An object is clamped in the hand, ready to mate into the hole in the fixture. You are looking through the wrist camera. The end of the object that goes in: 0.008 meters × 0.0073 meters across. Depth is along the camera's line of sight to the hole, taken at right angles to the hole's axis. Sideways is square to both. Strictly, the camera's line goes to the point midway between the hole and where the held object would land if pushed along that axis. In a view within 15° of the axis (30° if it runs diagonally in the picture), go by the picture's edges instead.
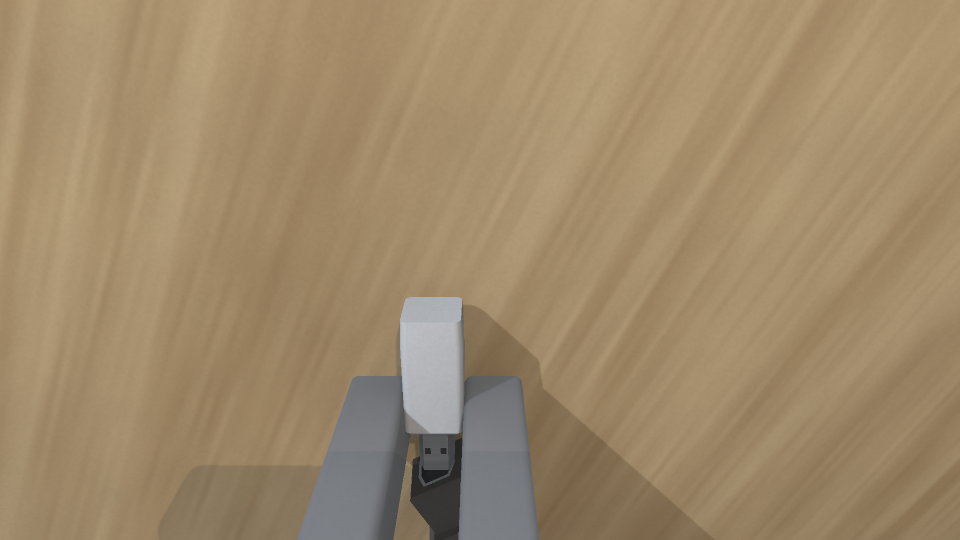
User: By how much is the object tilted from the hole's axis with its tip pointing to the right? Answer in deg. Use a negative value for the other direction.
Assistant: -25
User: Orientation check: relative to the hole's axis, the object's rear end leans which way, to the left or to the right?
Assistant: right
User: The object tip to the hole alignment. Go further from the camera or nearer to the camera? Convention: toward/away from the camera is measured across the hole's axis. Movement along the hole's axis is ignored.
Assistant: further
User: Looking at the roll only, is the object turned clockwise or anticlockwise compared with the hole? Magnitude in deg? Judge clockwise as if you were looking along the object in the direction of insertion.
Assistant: 3 degrees clockwise
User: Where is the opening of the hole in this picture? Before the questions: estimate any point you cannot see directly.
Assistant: [436, 467]
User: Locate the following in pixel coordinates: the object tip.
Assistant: [437, 459]
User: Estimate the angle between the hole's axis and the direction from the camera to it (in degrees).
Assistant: 53
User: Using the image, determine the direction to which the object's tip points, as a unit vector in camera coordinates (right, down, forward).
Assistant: [0.00, 0.92, 0.40]
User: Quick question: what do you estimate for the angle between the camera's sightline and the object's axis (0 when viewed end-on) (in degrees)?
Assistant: 49
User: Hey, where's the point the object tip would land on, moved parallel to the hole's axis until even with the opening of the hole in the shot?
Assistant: [441, 465]
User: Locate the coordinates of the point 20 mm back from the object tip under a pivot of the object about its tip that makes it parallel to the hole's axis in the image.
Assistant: [393, 399]
